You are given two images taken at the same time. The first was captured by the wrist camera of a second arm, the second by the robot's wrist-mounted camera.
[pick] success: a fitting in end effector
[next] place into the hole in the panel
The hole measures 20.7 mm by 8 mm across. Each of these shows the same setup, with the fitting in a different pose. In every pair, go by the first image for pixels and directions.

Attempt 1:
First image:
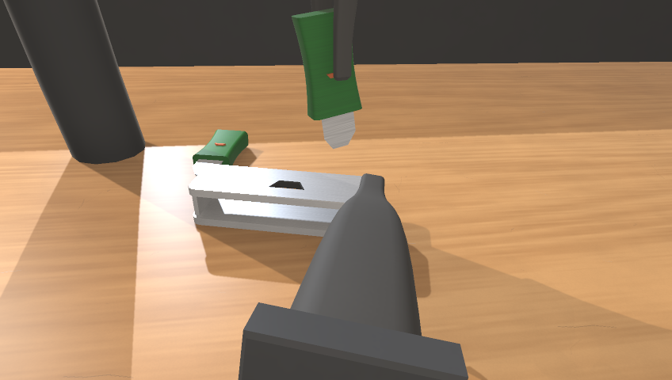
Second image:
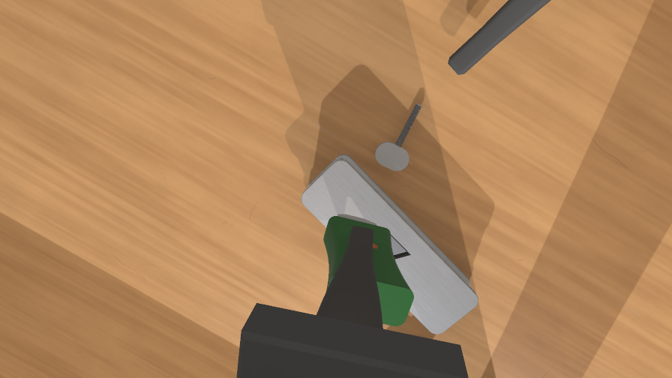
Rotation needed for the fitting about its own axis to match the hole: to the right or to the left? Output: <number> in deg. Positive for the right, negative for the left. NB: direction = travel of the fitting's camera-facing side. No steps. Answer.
-30

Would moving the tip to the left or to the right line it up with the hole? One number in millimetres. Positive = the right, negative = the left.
-31.2

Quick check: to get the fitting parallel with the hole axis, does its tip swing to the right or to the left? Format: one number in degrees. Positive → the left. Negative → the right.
8

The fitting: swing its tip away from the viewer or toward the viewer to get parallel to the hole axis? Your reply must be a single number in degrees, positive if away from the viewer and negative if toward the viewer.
1
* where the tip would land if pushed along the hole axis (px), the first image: (338, 190)
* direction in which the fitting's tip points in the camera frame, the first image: [0.12, 0.86, 0.49]

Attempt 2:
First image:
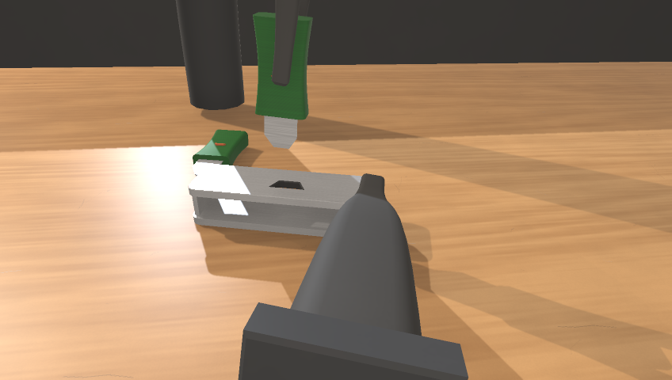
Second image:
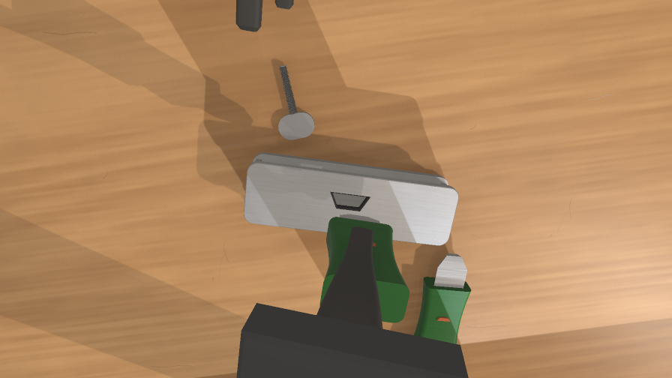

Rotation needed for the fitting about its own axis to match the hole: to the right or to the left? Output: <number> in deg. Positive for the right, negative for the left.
1

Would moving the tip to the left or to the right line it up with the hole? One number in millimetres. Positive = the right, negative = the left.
2.8

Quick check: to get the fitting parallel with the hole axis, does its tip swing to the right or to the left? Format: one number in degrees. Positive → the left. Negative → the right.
-3

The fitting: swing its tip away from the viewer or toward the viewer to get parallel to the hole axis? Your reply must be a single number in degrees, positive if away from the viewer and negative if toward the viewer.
0
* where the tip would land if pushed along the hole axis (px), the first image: (283, 185)
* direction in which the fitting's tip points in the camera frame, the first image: [-0.07, 0.86, 0.50]

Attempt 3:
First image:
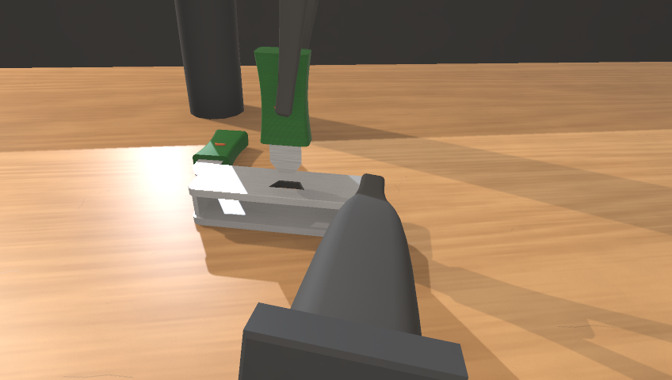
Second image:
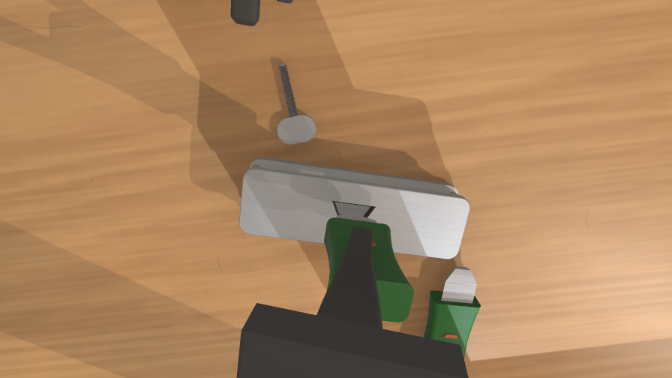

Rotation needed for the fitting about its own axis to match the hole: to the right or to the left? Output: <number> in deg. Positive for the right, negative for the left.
0

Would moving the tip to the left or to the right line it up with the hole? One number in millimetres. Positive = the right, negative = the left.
0.0

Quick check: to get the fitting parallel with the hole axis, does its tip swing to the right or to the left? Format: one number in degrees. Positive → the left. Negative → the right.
0

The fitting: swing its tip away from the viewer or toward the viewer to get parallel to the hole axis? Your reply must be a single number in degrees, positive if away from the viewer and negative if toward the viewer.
0
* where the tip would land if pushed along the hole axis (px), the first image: (288, 184)
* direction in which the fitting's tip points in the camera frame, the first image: [-0.02, 0.87, 0.50]

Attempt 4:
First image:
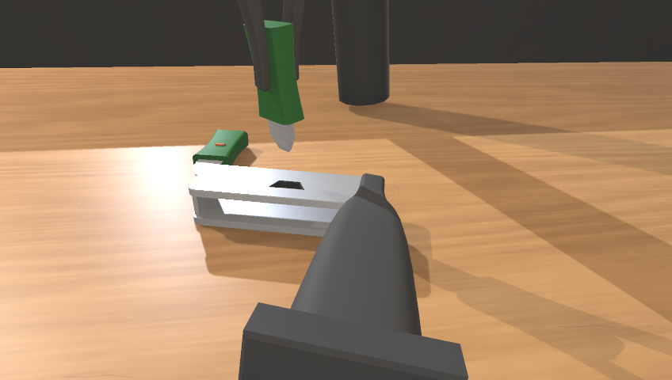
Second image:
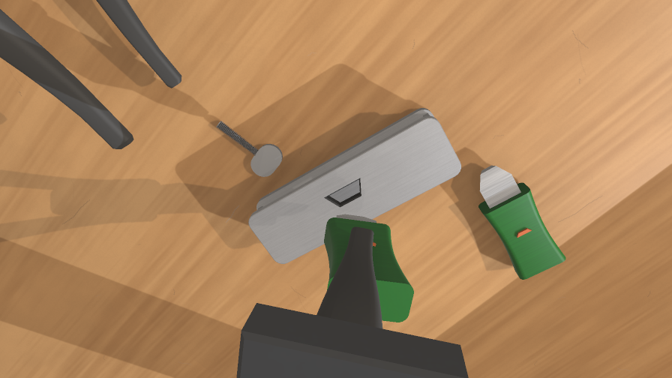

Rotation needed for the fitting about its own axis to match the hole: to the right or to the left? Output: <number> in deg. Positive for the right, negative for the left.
40

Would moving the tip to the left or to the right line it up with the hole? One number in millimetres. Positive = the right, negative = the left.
0.4

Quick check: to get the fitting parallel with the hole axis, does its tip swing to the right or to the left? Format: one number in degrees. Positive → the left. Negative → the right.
6
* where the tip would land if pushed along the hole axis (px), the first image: (287, 180)
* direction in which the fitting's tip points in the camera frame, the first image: [0.07, 0.86, 0.50]
